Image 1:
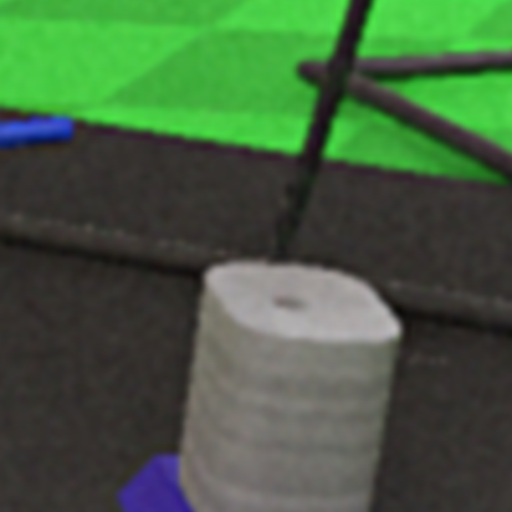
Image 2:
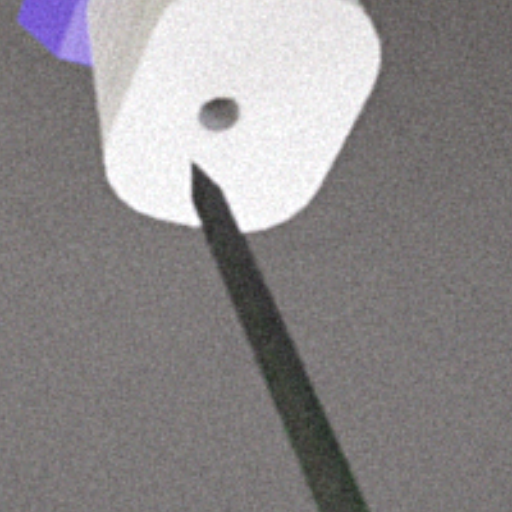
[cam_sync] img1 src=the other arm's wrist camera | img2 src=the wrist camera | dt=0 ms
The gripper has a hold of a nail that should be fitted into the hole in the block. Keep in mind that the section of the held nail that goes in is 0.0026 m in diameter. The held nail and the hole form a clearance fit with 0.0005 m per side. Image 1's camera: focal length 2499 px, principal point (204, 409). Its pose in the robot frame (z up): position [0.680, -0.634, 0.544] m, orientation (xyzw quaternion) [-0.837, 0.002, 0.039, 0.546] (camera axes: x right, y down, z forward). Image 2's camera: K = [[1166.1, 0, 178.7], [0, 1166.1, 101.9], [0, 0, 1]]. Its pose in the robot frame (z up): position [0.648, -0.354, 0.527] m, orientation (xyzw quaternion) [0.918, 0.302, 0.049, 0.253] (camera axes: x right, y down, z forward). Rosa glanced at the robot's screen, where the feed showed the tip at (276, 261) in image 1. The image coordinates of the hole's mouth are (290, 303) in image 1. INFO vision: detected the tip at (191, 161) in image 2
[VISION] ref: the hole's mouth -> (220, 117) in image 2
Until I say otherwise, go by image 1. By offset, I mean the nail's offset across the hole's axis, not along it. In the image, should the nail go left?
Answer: No
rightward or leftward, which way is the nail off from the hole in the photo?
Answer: leftward
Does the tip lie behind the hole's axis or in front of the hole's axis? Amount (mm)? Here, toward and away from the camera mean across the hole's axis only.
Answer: in front, 2.1 mm
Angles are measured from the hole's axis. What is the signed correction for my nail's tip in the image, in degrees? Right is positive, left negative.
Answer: 9°
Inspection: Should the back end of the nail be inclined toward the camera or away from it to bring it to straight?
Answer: The back end should be inclined 2° toward the camera.
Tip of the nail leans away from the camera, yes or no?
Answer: No
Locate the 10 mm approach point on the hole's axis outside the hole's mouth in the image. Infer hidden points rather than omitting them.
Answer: (305, 211)
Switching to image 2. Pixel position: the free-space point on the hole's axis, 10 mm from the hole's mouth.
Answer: (243, 197)
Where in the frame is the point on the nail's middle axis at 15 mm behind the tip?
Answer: (256, 309)
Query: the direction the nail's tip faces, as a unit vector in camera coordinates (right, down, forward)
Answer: [-0.27, -0.60, 0.76]
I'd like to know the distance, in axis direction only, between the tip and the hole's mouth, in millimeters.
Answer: 4.9 mm
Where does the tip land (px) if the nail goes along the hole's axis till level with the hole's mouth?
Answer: (182, 123)
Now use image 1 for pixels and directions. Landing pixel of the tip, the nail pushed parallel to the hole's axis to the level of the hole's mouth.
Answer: (269, 306)
